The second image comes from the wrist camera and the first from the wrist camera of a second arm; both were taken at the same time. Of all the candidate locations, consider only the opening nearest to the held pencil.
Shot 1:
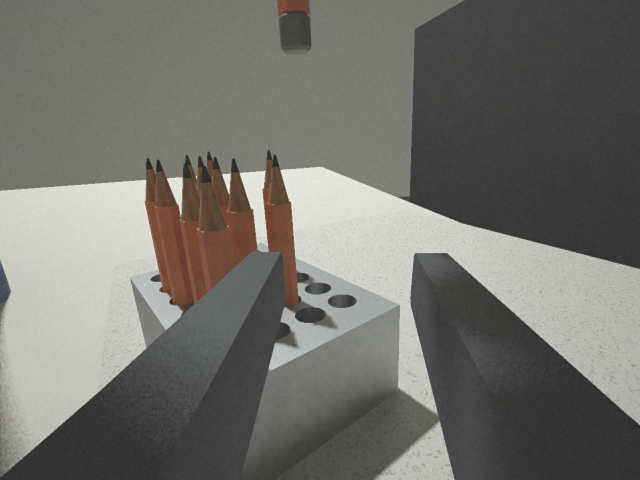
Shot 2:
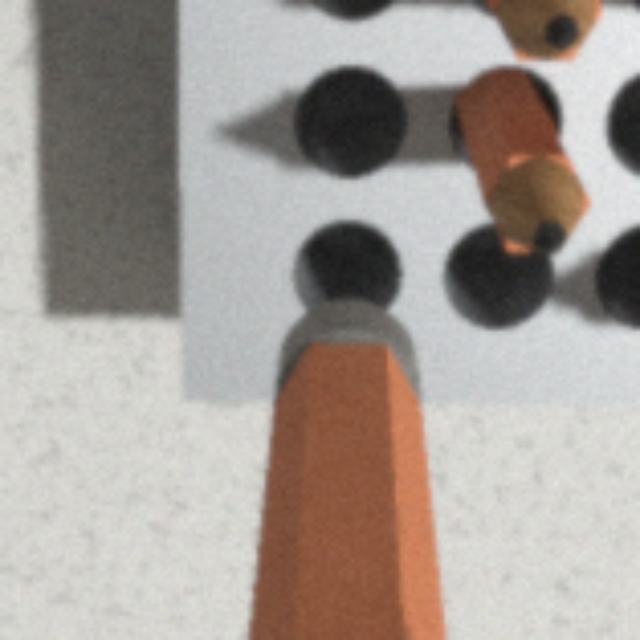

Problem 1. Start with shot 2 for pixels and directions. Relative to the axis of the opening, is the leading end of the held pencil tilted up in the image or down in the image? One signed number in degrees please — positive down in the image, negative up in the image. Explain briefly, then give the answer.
Leading end at [347, 364]
30 mm back along its center line: [347, 515]
If it were straight, that would be at [347, 515]
The difference has a component of 0.1 px up in the image
At about 17.55 px/mm, that's 0.1 / 17.55 = 0.0 mm
Its rear end leans asin(0.0 / 30) = 0° that way
Answer: 0
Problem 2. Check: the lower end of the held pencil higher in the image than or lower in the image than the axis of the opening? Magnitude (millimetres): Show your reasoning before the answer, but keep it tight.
Leading end at [347, 364], opening at [350, 122]
Gap along the axis ≈ 88.6 mm
Pushed straight in, it lands at [348, 132]
Its miss has a component of 9.8 px down in the image
Scale that way ≈ 9.77 px/mm
Offset = 9.8 / 9.77 = 1.0 mm
Answer: Lower, 1.0 mm
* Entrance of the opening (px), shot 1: [310, 314]
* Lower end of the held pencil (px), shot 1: [296, 52]
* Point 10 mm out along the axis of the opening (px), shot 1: [308, 290]
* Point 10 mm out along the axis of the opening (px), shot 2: [350, 139]
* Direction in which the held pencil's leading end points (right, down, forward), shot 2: [0.07, -0.39, 0.92]
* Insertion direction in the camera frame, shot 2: [0.07, -0.39, 0.92]
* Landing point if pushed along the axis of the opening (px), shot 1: [312, 314]
